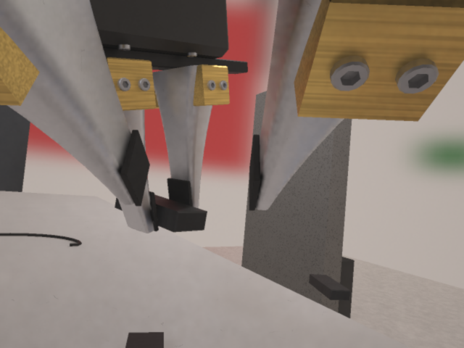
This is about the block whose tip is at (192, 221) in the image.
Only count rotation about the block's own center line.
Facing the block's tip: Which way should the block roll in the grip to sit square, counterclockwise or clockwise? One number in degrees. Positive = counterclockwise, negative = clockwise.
17
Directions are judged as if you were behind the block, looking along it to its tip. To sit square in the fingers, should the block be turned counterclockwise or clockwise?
clockwise
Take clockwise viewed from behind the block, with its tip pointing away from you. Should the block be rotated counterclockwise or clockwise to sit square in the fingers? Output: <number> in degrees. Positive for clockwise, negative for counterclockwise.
17
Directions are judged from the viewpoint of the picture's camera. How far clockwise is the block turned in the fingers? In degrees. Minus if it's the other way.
17
